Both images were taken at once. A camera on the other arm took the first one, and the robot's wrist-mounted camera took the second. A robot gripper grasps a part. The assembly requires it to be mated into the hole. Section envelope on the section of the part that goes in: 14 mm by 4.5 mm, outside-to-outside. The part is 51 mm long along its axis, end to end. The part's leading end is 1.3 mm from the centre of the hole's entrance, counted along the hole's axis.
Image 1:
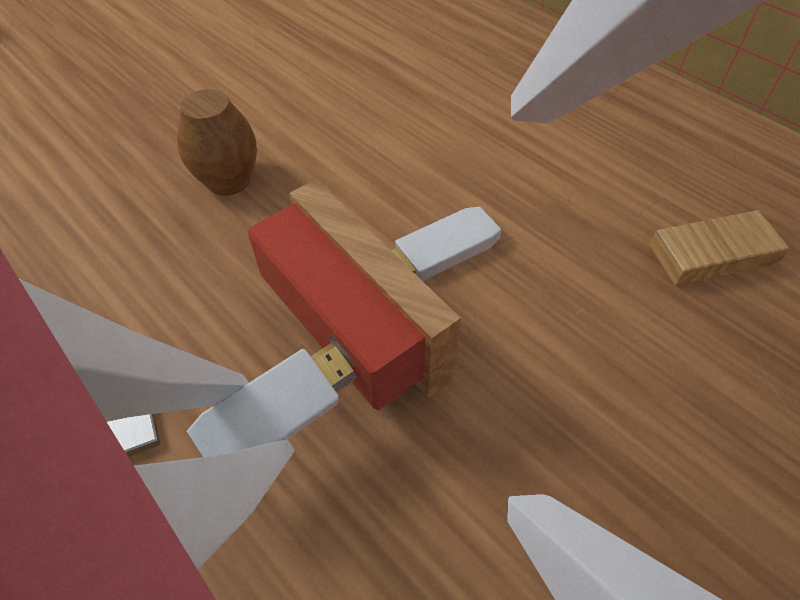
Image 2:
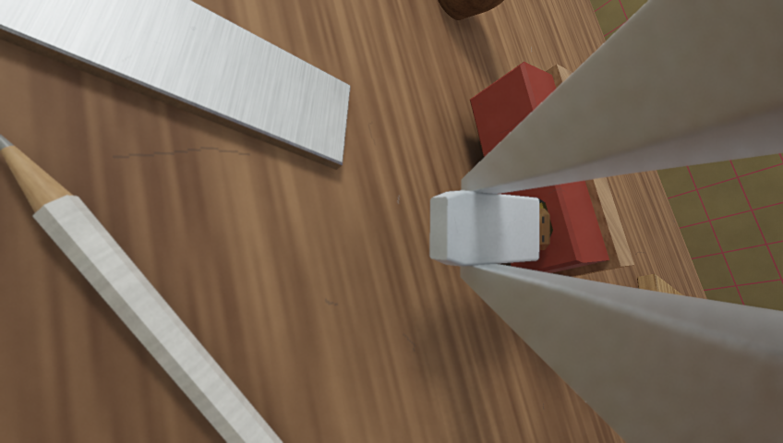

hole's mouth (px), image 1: (340, 349)
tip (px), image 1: (344, 360)
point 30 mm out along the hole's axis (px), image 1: (260, 402)
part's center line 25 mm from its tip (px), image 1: (278, 404)
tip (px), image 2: (543, 229)
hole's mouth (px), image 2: (543, 218)
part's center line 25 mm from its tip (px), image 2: (499, 228)
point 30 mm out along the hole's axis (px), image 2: (488, 216)
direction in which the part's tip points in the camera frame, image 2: [0.78, 0.02, 0.63]
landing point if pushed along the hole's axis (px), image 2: (546, 229)
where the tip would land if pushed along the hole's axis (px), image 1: (348, 357)

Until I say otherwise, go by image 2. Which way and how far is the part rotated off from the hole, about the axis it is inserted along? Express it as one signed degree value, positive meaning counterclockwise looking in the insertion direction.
-17°

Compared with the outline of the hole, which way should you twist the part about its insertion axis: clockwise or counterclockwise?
Twist it counterclockwise.

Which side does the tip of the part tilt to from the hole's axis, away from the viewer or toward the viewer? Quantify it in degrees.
0 degrees

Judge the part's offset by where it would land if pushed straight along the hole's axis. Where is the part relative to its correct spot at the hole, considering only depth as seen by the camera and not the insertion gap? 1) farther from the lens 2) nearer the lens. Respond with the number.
2

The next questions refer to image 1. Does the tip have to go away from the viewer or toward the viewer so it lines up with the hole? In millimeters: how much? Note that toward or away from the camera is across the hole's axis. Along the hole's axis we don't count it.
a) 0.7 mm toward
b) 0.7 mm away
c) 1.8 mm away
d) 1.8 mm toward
c
